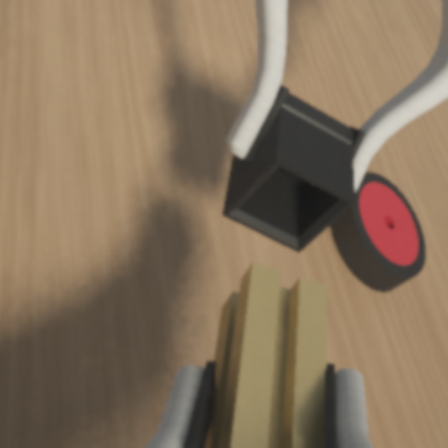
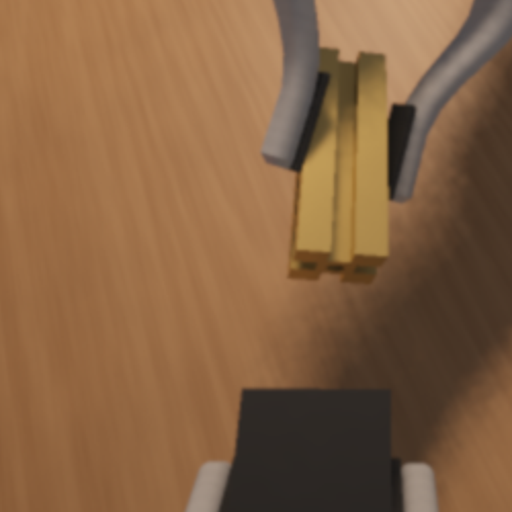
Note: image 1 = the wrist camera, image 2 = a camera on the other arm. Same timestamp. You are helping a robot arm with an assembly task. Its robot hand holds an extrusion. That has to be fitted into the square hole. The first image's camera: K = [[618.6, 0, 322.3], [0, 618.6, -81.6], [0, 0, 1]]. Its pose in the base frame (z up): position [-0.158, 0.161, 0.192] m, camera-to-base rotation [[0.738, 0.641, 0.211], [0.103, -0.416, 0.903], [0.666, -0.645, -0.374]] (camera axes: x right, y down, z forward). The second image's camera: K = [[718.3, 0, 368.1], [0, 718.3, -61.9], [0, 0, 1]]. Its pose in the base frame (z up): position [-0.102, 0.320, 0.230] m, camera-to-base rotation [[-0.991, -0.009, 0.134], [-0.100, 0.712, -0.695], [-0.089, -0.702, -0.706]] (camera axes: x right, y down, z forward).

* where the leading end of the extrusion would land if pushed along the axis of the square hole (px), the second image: (330, 403)
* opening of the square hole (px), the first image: (288, 209)
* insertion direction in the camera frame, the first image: [0.01, -0.44, 0.90]
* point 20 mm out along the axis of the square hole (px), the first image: (283, 275)
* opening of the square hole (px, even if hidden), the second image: (319, 402)
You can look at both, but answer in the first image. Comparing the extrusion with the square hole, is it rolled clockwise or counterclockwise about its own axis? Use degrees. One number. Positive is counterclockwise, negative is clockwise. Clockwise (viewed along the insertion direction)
11
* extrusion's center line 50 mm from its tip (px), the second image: (343, 75)
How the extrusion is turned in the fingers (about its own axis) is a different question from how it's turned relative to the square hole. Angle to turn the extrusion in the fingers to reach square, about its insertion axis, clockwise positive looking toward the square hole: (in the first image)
-25°
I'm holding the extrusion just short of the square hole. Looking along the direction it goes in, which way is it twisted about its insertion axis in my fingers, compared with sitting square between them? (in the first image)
Clockwise
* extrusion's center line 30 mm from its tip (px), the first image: (262, 438)
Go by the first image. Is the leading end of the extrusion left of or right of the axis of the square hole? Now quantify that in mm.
left, 2.2 mm
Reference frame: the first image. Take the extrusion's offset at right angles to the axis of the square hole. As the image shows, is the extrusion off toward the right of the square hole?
No
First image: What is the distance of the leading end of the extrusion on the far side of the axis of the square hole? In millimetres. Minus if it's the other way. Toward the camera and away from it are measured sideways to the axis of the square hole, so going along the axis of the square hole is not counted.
-0.6
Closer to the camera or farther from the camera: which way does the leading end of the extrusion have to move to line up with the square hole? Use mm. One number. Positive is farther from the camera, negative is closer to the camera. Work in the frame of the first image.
0.6
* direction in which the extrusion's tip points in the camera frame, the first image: [0.01, -0.44, 0.90]
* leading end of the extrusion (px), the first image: (273, 296)
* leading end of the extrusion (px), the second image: (335, 267)
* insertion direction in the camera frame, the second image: [-0.01, 0.74, -0.67]
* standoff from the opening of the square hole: 26.1 mm
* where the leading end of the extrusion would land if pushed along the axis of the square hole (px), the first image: (280, 207)
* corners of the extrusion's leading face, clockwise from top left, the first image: (252, 261), (326, 285), (293, 328), (221, 307)
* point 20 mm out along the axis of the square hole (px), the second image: (324, 295)
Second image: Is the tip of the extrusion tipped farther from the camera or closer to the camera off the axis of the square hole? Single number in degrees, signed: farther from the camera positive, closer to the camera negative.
0
